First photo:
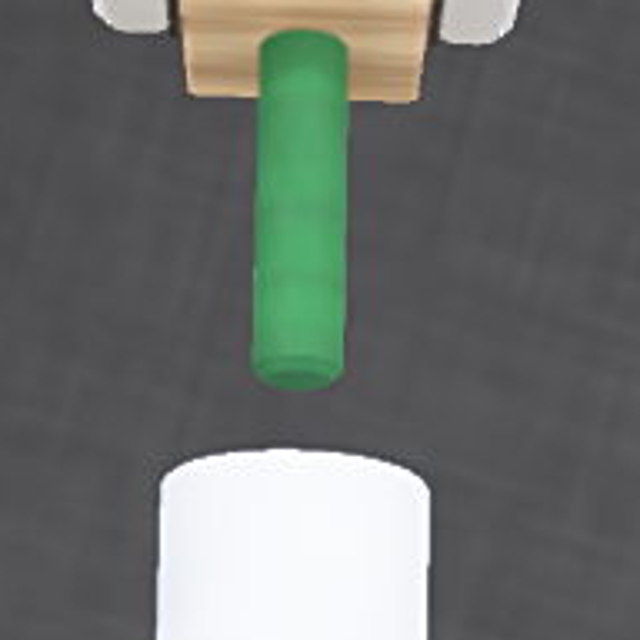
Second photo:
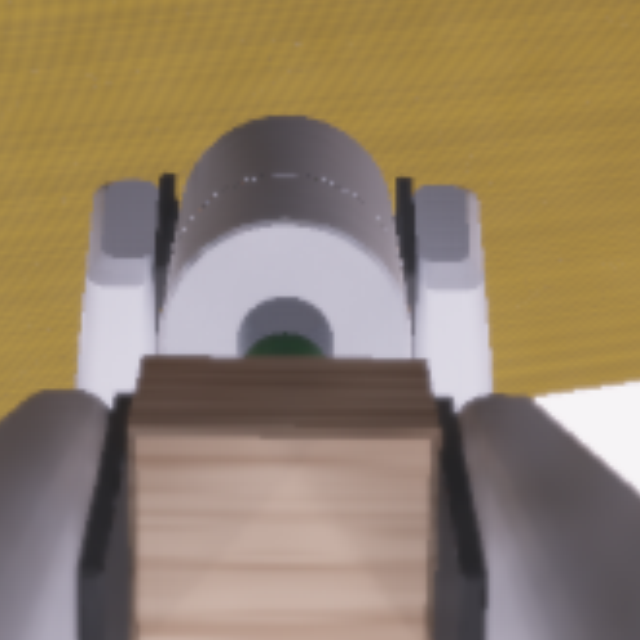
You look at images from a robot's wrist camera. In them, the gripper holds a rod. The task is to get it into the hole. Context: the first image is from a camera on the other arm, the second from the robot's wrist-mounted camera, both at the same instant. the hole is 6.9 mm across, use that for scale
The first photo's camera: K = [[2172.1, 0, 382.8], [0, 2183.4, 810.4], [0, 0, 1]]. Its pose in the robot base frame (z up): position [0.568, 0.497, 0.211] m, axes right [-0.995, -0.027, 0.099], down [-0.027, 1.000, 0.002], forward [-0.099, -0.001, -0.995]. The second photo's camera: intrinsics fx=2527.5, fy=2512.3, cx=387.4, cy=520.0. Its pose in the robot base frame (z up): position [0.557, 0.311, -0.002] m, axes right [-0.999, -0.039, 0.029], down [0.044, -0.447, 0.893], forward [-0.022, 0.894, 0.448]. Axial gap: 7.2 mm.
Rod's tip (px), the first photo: (297, 380)
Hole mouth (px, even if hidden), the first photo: (295, 485)
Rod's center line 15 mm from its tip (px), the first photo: (301, 164)
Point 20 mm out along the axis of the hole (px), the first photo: (301, 195)
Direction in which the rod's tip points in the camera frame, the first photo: [-0.02, 0.99, -0.11]
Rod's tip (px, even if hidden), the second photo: (285, 372)
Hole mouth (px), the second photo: (285, 343)
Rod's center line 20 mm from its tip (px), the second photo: (283, 470)
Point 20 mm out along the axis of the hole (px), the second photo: (284, 433)
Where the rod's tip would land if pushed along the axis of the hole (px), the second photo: (285, 342)
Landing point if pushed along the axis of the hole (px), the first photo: (295, 486)
